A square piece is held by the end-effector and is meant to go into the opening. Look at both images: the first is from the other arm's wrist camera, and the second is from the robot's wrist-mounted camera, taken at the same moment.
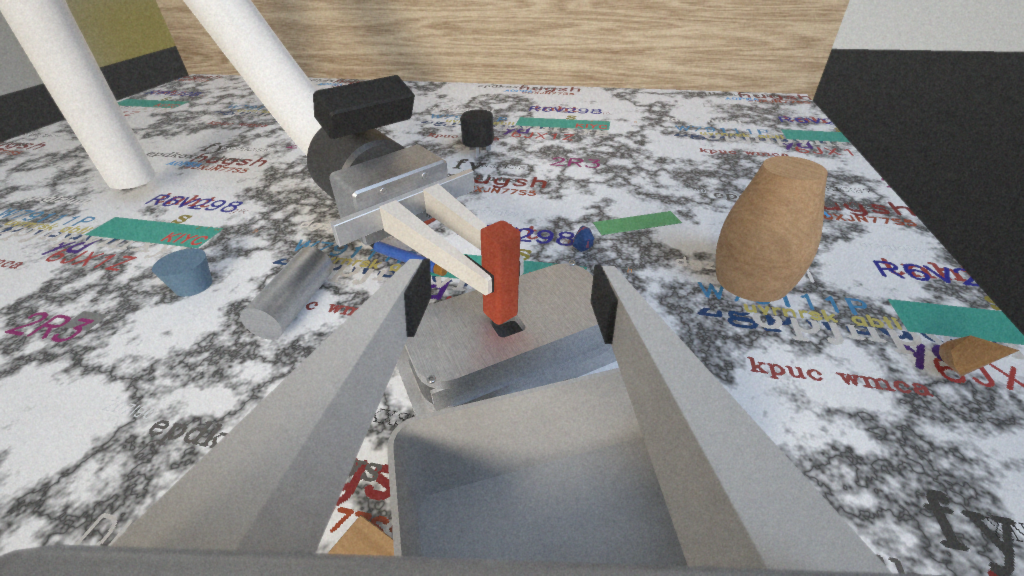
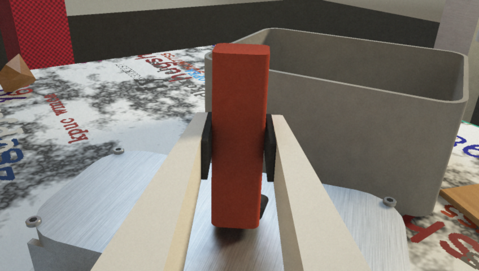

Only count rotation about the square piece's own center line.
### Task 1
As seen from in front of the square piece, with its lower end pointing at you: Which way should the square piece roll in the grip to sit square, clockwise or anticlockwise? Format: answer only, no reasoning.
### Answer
Clockwise
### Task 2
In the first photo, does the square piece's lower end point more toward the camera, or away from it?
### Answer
Away
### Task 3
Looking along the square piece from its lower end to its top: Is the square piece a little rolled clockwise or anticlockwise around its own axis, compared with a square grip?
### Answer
Anticlockwise
